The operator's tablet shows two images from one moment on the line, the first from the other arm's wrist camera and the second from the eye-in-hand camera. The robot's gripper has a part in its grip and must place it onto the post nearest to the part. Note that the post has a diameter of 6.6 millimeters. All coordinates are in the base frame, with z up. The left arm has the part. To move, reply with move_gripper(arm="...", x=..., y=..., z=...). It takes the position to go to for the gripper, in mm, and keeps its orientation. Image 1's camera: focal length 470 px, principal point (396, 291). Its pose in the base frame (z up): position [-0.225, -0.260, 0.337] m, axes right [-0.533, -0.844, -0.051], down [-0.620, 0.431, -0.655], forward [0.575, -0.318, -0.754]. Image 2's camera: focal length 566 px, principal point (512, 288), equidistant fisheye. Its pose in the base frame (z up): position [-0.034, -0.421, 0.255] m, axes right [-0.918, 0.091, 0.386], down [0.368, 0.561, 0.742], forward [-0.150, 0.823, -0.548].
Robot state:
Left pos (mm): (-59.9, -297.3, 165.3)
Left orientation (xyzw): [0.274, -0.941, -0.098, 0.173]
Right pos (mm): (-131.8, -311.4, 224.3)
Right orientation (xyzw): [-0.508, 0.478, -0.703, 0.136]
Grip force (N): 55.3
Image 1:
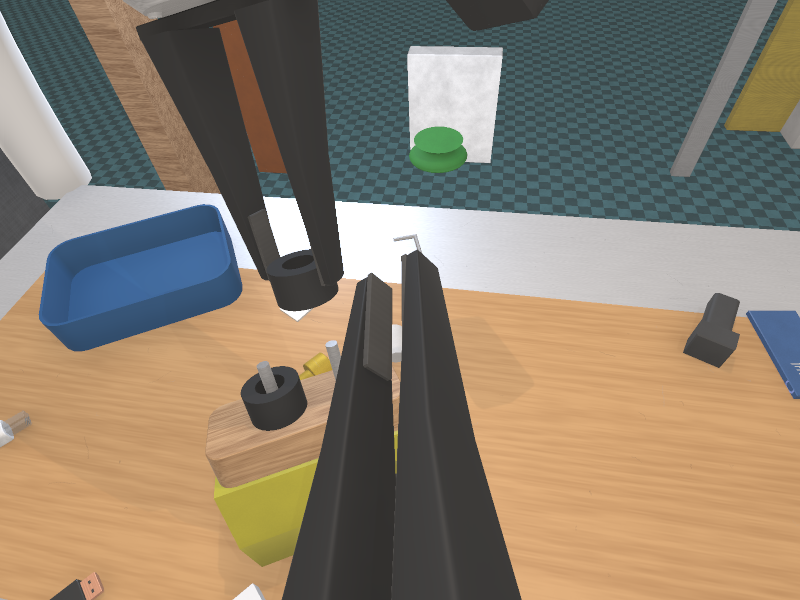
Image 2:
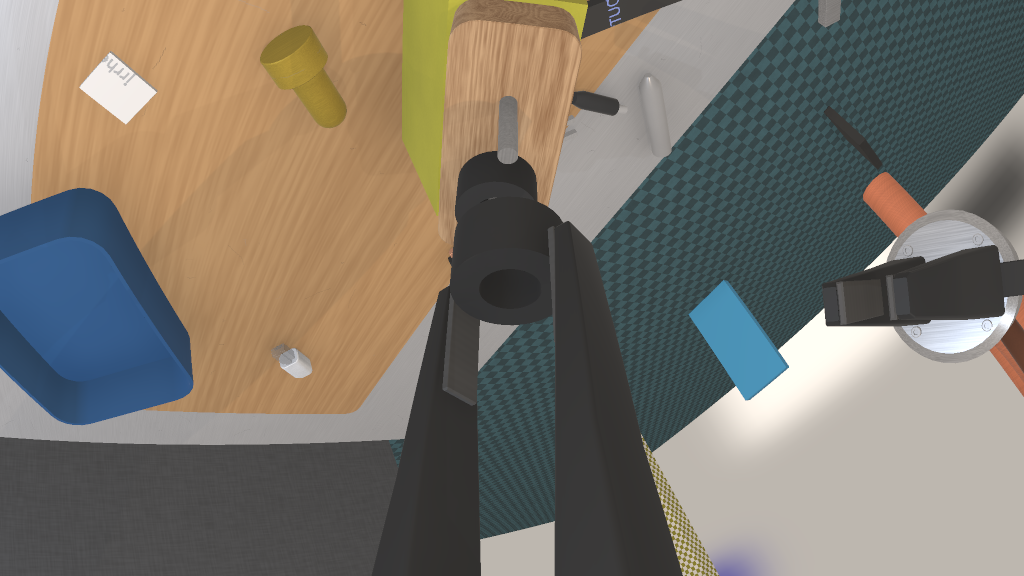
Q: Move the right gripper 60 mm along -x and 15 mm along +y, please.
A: move_gripper(arm="right", x=-191.8, y=-296.4, z=224.3)
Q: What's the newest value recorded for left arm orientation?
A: [0.274, -0.941, -0.098, 0.173]
